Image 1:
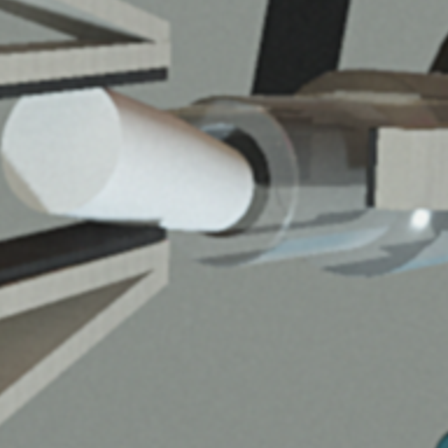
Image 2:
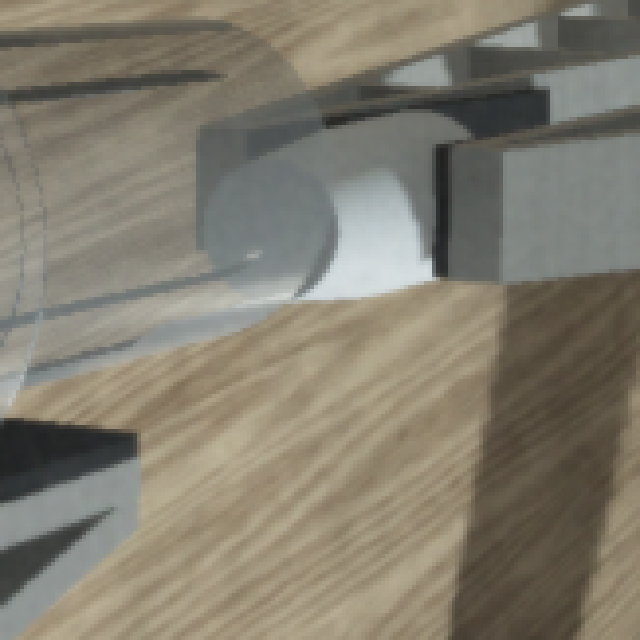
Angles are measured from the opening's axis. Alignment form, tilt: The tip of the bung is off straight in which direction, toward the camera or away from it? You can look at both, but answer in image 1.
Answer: The tip is off straight by 3° away from the camera.
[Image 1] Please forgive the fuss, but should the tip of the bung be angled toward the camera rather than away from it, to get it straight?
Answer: Yes
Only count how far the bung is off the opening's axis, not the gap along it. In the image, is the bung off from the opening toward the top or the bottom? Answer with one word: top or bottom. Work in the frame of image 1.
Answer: bottom
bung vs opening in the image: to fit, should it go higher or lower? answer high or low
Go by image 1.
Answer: high
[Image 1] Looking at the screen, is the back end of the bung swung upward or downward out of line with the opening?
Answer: upward
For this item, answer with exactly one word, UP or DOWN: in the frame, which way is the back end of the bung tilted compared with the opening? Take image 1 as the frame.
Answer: UP
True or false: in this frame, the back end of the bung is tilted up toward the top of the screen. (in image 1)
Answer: True
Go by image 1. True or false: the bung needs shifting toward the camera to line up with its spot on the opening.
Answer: False
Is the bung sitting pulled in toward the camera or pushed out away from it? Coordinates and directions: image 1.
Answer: Pulled in toward the camera, 4.0 mm.
